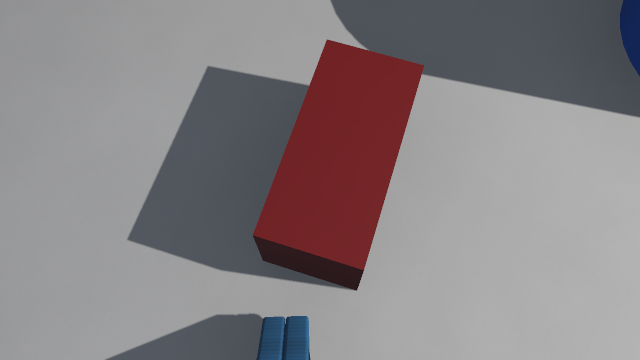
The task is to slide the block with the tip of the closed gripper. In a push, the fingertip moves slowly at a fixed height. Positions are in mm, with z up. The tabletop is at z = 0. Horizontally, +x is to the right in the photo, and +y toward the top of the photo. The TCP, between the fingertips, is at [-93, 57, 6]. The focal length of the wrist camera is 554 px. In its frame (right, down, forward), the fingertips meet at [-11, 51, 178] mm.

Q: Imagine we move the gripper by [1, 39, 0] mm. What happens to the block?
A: It slides, and turns clockwise by about 10° (seen from above).

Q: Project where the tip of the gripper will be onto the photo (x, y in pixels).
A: [293, 222]

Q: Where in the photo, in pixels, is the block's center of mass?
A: [341, 165]

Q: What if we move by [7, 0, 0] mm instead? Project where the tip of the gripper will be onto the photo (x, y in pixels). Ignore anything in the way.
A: [309, 339]

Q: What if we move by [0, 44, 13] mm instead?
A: [287, 197]

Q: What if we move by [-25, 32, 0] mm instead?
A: [214, 241]

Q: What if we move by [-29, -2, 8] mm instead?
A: [191, 342]

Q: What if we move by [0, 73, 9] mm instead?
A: [290, 124]

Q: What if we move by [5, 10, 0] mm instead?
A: [303, 309]
